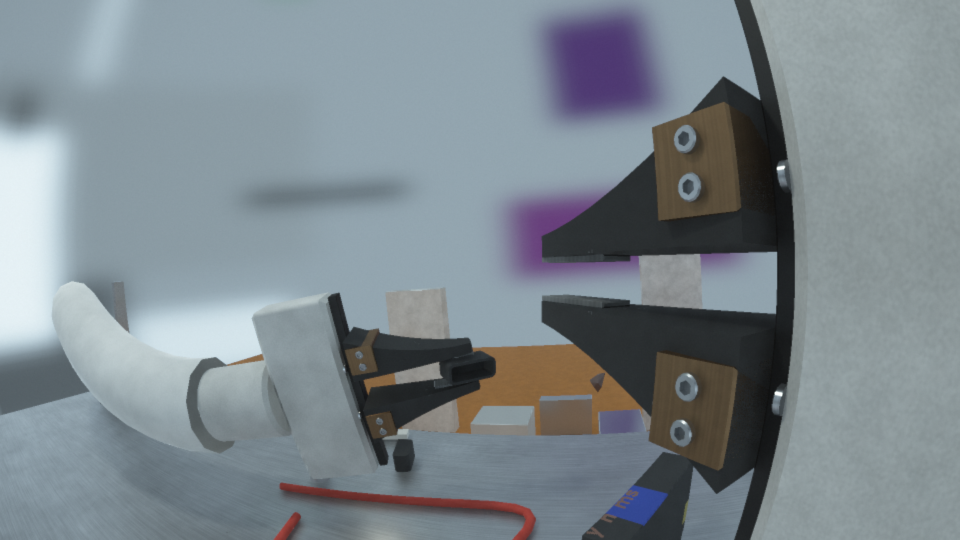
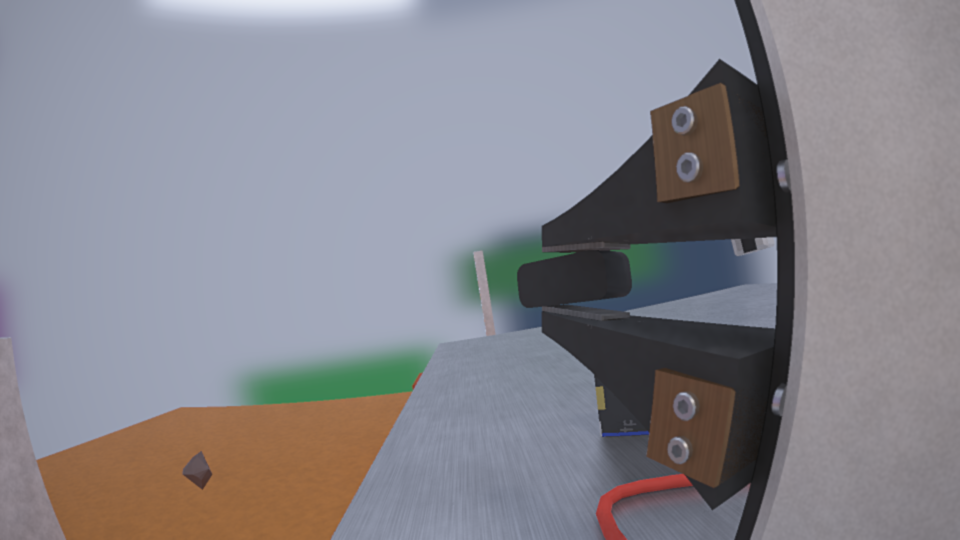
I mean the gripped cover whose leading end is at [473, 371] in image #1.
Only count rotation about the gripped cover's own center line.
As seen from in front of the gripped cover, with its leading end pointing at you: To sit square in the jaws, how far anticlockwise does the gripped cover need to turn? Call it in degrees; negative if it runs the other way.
9

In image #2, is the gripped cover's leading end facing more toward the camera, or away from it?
away

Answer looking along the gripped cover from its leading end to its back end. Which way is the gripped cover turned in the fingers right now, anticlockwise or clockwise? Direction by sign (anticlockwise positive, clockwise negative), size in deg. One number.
-9
